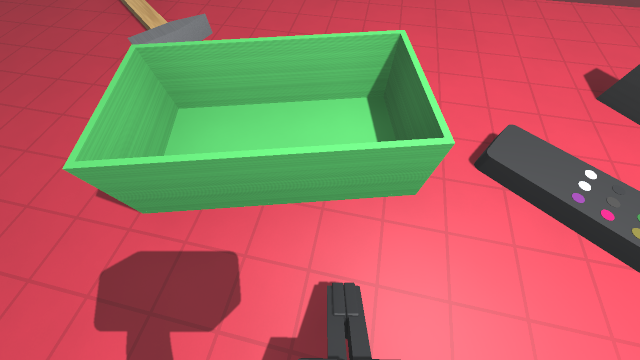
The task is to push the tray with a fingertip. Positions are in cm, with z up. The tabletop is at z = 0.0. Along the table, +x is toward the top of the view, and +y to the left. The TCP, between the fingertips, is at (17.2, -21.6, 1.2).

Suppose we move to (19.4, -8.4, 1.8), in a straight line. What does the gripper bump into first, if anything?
Nothing

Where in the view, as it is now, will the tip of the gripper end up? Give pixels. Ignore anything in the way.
(110, 251)

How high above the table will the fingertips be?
1.8 cm
